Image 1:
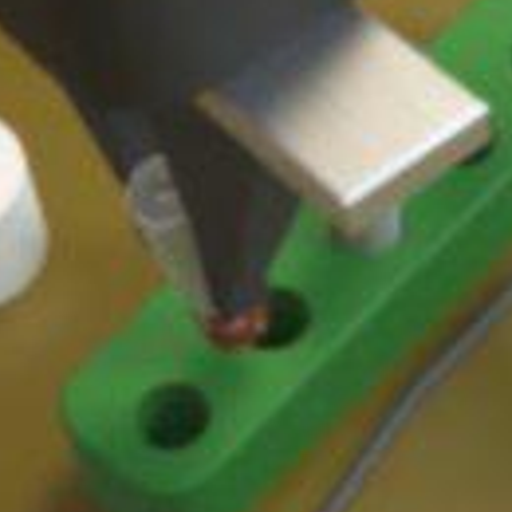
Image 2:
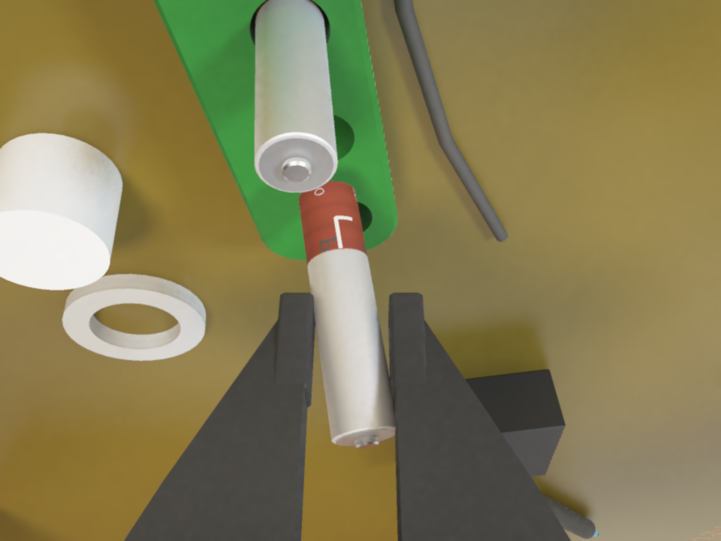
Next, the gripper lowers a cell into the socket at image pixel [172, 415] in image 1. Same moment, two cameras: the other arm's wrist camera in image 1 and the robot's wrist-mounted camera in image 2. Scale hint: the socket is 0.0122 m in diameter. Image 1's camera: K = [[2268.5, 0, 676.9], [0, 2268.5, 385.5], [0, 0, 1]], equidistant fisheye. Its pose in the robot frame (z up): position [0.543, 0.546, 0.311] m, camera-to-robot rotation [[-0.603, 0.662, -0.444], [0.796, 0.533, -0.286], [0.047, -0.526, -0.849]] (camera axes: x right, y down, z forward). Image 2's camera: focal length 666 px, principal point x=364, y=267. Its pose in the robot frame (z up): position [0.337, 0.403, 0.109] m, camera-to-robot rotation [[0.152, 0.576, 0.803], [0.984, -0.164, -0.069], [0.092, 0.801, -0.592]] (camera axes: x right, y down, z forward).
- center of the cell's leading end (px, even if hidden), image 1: x=233, y=319
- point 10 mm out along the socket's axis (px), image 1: x=162, y=380
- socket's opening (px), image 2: x=343, y=219
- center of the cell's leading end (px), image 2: x=326, y=195
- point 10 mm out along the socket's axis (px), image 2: x=346, y=258
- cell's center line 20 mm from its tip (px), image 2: x=343, y=295
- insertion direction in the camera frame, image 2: [-0.09, -0.80, 0.59]
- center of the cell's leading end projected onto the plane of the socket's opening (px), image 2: x=324, y=167
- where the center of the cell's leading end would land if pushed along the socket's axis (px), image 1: x=238, y=345
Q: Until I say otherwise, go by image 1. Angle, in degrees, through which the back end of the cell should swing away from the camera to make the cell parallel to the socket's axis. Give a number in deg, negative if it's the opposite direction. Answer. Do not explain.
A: 8
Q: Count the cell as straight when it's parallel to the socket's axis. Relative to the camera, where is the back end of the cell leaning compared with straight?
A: Toward the camera
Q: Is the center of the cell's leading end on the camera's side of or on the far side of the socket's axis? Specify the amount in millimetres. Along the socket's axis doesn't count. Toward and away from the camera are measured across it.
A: 9.6 mm to the far side
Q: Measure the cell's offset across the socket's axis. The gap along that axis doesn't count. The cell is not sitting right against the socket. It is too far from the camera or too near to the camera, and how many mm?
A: Too far from the camera, by 9.6 mm.
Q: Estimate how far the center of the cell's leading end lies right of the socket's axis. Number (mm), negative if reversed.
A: 12.5
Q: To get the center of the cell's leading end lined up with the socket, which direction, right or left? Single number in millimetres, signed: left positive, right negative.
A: 12.5
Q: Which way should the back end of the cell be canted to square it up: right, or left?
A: It should be canted right.
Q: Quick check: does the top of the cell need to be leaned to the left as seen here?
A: No.
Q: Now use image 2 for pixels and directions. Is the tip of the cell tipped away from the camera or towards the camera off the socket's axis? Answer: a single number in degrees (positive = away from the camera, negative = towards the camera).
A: -11
